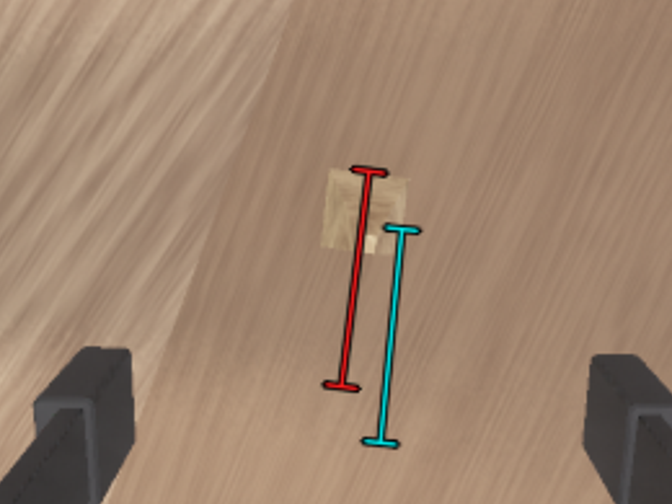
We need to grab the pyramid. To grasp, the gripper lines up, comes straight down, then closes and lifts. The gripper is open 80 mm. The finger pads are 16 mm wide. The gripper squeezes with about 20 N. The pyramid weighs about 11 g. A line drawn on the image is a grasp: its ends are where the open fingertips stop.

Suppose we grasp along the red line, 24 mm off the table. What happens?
It's held firmly, and lifts cleanly.
